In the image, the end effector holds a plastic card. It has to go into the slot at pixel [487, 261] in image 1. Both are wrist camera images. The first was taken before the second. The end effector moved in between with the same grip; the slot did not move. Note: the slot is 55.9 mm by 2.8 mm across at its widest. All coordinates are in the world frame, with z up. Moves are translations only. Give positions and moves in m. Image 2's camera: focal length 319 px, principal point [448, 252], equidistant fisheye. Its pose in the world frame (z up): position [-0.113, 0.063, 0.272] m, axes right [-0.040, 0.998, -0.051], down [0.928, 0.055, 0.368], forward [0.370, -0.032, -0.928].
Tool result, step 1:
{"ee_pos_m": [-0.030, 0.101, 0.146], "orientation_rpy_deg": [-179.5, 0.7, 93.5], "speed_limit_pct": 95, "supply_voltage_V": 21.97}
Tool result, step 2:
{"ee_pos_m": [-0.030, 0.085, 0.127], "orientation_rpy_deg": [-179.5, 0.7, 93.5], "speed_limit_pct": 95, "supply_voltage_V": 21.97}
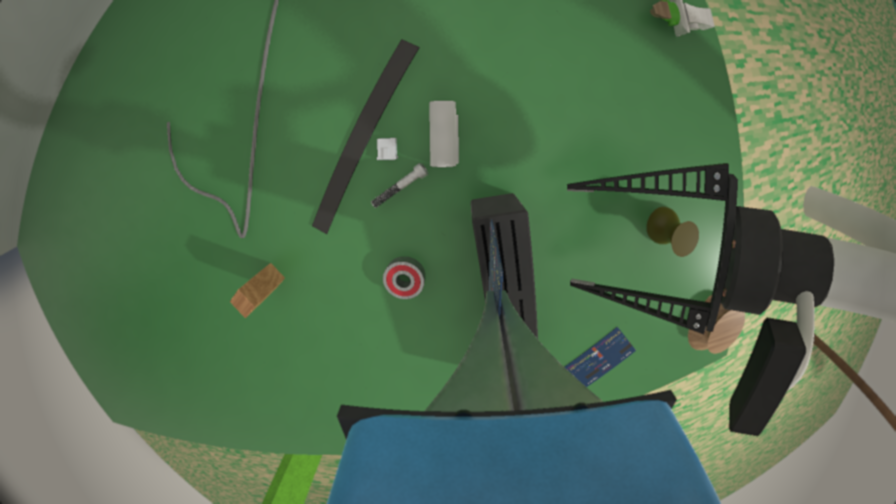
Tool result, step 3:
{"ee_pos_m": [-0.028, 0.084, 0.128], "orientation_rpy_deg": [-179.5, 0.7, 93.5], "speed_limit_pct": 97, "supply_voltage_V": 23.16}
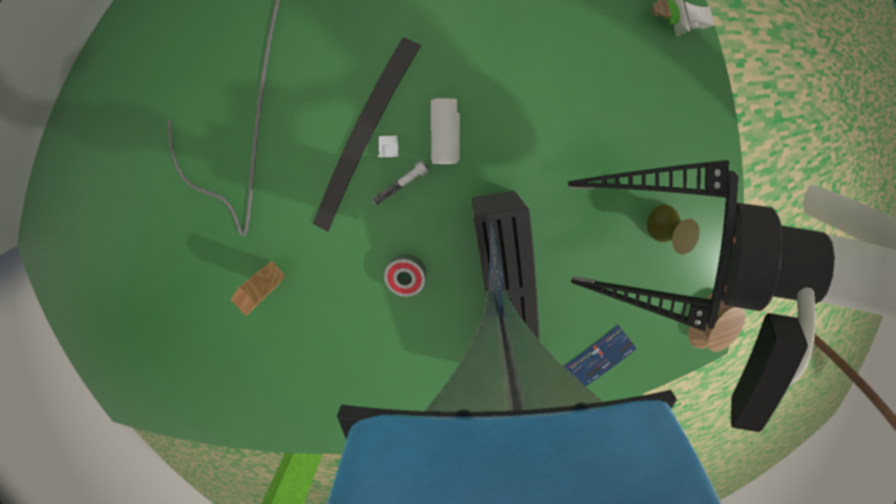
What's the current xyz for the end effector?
[-0.028, 0.084, 0.128]

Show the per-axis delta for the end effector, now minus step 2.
[0.002, -0.001, 0.001]
